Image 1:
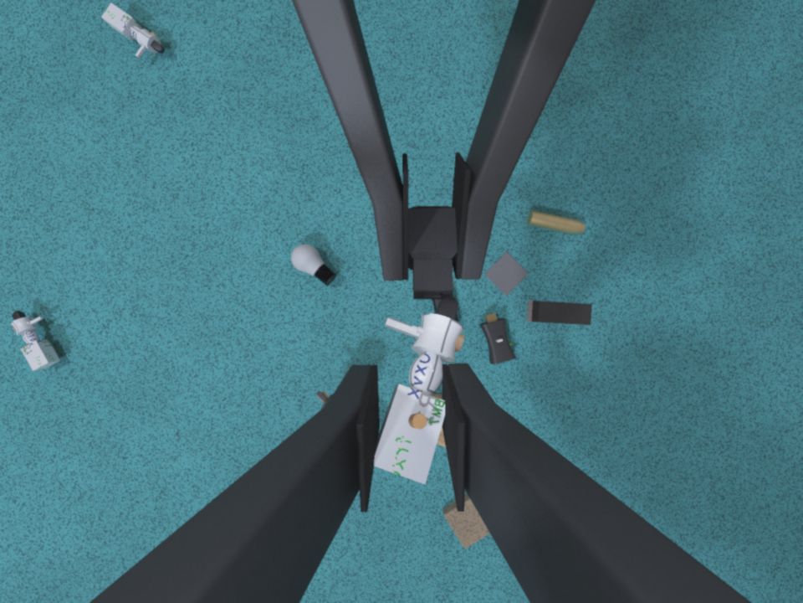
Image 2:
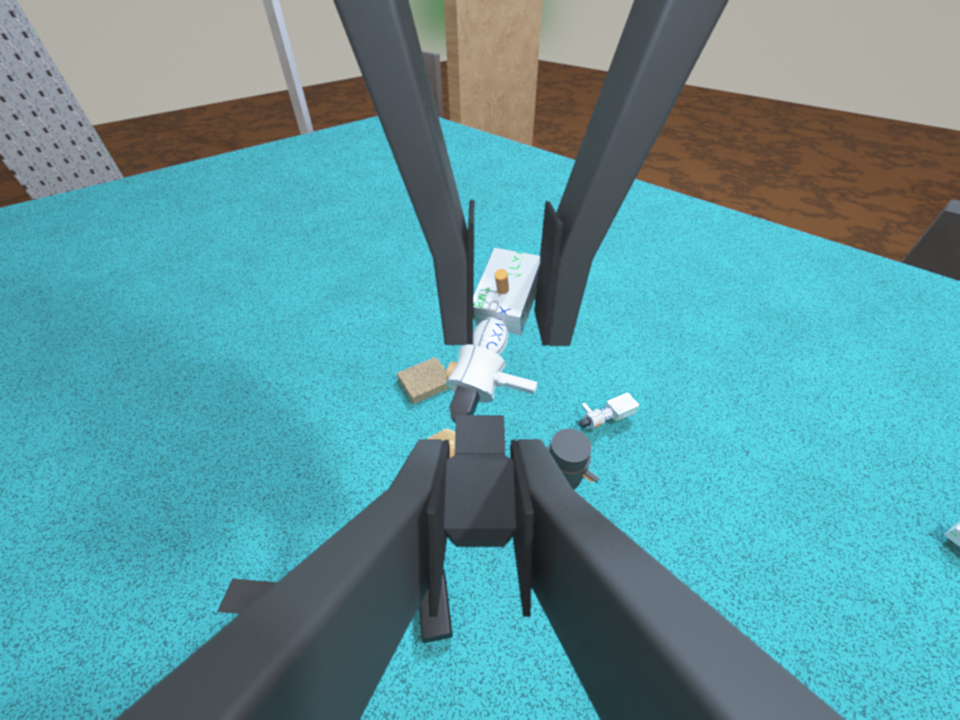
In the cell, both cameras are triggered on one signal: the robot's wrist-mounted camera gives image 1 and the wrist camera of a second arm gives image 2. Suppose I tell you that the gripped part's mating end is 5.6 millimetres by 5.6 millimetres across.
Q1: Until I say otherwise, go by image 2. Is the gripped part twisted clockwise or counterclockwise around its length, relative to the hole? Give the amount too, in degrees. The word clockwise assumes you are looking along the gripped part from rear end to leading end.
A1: 7 deg clockwise
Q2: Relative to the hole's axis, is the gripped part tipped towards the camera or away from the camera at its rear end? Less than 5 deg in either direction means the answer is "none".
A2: Towards
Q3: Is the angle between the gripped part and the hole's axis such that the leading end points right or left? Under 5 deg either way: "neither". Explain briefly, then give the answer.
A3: Leading end at [457, 422]
50 mm back along its center line: [516, 268]
If it were straight, that would be at [461, 275]
The difference has a component of 53.7 px right
At about 3.25 px/mm, that's 53.7 / 3.25 = 16.5 mm
Its rear end leans asin(16.5 / 50) = 19° that way, so its leading end points left
So: Left
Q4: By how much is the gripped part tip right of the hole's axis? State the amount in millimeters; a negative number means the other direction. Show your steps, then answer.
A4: Leading end at [457, 422], hole at [480, 423]
Gap along the axis ≈ 0.8 mm
Pushed straight in, it lands at [457, 425]
Its miss has a component of 22.7 px left
Scale that way ≈ 3.99 px/mm
Offset = 22.7 / 3.99 = 5.7 mm
So: -5.7
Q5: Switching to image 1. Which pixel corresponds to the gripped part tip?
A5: [450, 297]
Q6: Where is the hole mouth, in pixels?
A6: [432, 295]
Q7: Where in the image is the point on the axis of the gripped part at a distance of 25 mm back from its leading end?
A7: [426, 374]
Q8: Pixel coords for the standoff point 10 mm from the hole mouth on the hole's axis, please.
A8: [433, 327]
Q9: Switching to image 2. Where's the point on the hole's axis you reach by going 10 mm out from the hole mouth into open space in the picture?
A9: [480, 388]
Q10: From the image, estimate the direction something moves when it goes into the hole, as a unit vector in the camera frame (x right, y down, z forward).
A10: [0.00, 0.85, -0.53]
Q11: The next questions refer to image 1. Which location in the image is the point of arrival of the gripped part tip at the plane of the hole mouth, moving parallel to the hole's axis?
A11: [450, 295]
